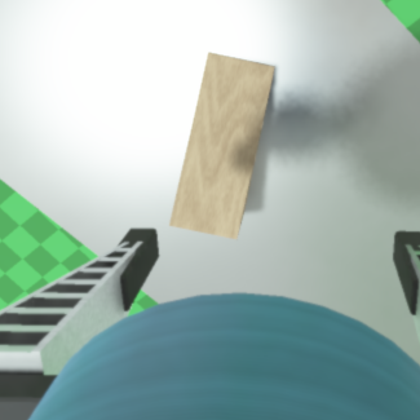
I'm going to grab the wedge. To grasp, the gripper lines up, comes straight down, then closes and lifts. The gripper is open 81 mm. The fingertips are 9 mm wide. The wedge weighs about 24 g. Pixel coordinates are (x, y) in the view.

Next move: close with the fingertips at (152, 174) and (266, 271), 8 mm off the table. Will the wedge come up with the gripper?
No.
